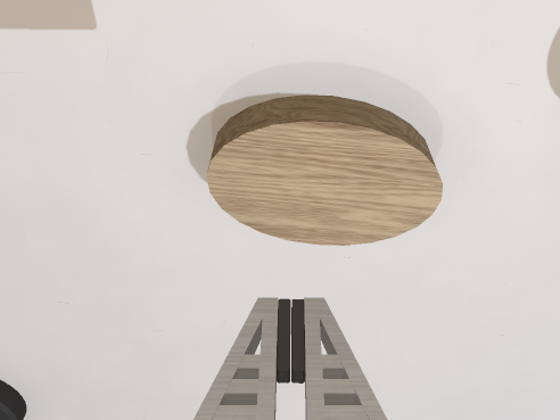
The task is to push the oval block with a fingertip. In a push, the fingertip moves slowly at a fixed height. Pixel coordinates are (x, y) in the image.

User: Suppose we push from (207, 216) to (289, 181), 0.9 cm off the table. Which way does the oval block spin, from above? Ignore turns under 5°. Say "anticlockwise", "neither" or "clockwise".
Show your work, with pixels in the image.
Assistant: In the image, it goes mostly right.
The center of mass is at (324, 173). Projected to the push's height, it's at (324, 167).
The push's line passes through the center of mass.
Pushing right, through the center of mass, slides it with almost no turn.
Answer: neither
